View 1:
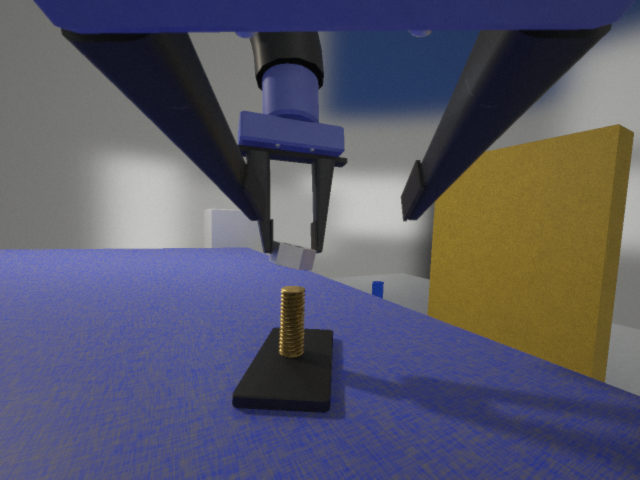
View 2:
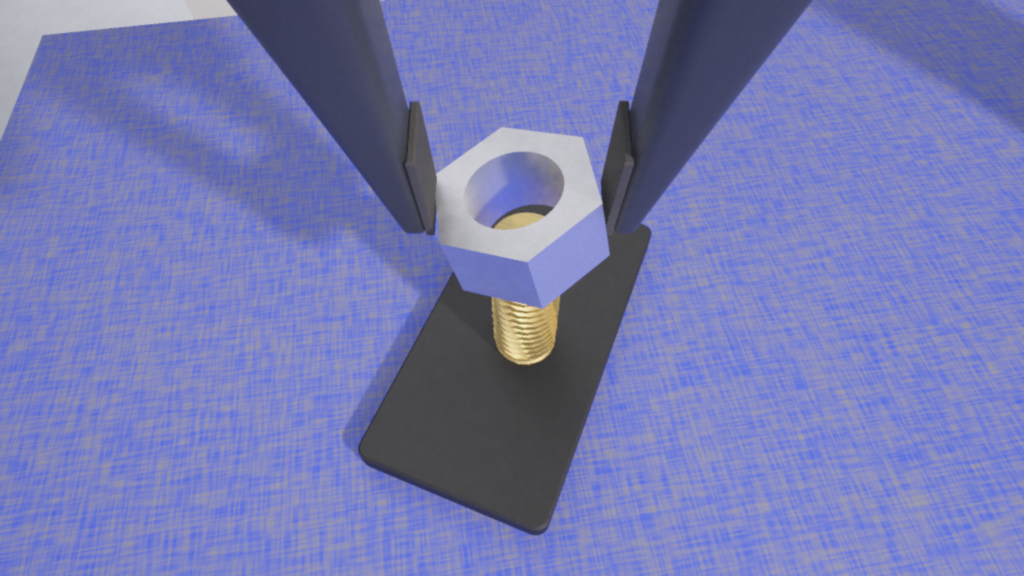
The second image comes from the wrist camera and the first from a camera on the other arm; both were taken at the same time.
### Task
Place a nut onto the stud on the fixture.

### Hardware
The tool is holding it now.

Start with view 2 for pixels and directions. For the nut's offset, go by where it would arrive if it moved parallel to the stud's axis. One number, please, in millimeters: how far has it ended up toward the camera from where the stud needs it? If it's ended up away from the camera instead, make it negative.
+15 mm
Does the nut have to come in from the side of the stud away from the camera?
No
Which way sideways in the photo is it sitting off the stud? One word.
right
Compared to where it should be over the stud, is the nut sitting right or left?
right
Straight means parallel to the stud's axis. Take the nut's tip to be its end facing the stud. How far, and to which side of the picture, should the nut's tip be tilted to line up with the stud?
12° to the left
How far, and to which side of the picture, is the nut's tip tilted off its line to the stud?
12° to the right
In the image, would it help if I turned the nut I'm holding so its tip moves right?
No
